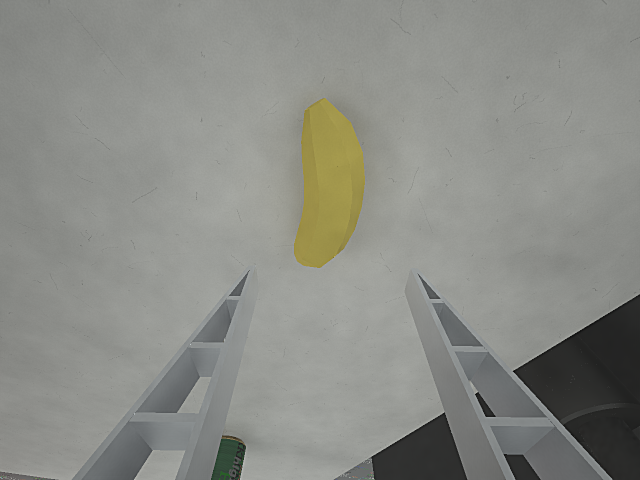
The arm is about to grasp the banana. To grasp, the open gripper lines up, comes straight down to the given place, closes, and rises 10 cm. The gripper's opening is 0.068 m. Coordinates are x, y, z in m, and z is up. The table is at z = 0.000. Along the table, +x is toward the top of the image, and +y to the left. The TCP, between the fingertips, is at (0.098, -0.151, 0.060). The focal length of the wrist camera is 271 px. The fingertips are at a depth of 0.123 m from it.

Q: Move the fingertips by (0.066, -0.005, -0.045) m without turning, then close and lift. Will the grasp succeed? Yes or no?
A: No
